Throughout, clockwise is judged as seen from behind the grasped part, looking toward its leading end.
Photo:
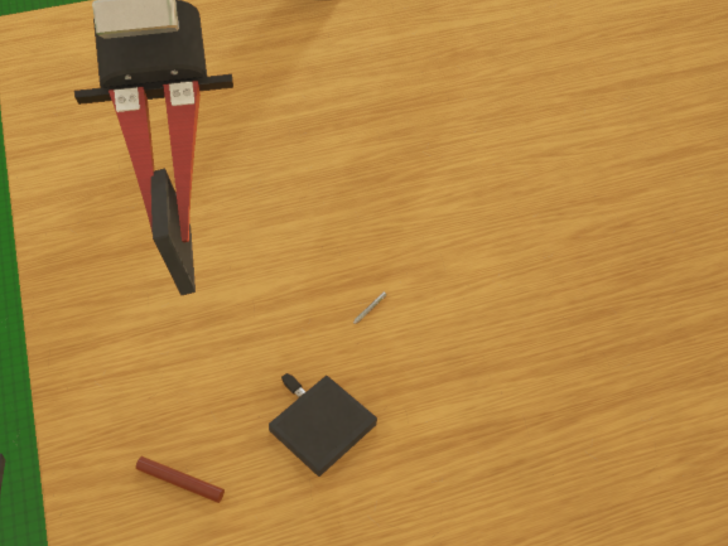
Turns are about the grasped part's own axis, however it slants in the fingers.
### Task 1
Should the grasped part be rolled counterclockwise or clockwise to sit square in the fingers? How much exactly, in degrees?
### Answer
10.1° counterclockwise
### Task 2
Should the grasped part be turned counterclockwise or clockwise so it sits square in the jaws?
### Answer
Counterclockwise
